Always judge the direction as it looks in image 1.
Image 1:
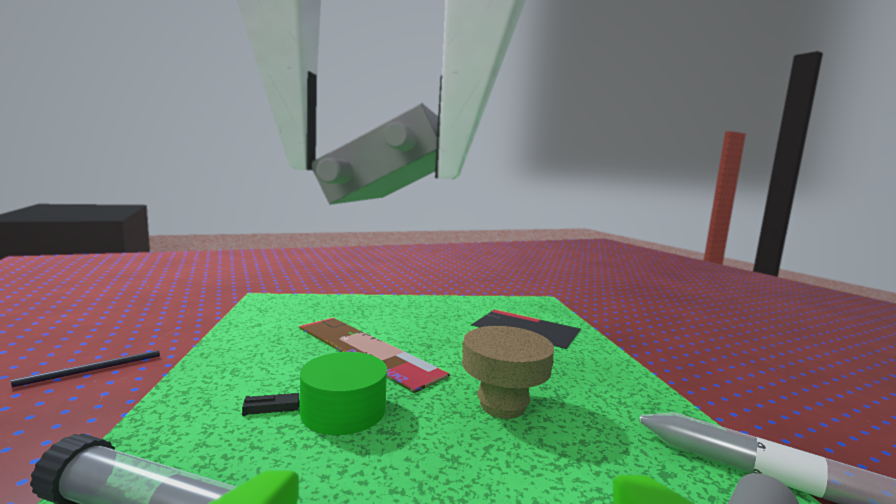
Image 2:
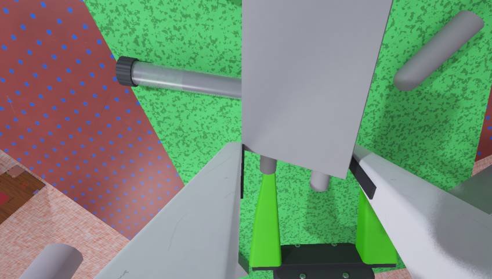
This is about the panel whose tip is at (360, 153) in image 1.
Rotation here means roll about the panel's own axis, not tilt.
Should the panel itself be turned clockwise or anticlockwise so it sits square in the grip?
clockwise
